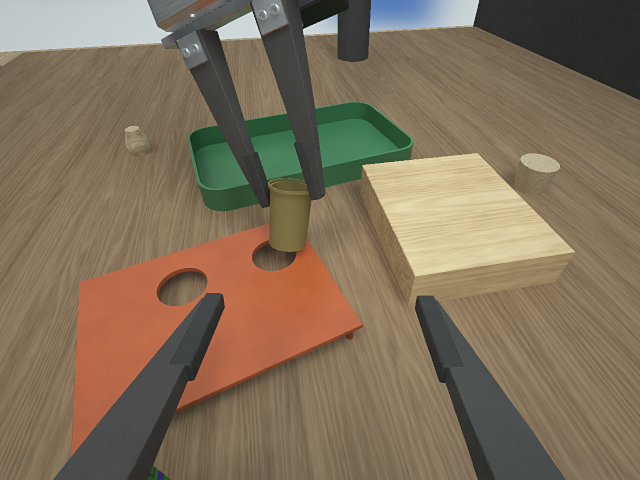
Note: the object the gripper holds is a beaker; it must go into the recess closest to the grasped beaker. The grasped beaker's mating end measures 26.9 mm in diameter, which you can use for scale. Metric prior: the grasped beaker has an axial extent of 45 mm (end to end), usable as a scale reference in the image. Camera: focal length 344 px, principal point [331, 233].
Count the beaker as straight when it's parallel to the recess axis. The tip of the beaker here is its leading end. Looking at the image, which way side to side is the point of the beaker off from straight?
Left
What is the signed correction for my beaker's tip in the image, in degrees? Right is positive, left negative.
11°
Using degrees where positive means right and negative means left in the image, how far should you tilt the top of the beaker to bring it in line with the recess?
-11°
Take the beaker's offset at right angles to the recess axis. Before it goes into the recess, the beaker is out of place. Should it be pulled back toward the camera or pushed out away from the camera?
Pulled back
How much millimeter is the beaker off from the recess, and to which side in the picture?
11 mm to the right
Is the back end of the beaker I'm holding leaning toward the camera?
No.
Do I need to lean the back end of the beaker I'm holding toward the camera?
Yes.
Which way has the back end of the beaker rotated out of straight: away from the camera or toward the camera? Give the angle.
Away from the camera, 17°
